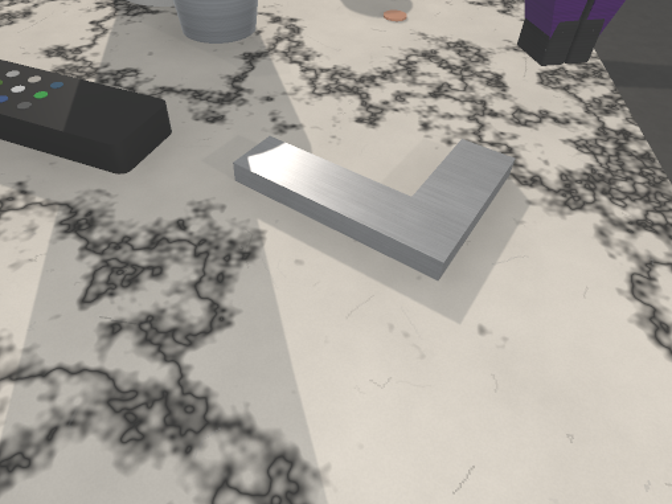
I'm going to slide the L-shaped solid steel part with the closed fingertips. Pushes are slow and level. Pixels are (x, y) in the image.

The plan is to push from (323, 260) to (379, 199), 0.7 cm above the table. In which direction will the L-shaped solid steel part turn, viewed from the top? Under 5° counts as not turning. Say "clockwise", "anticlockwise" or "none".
none
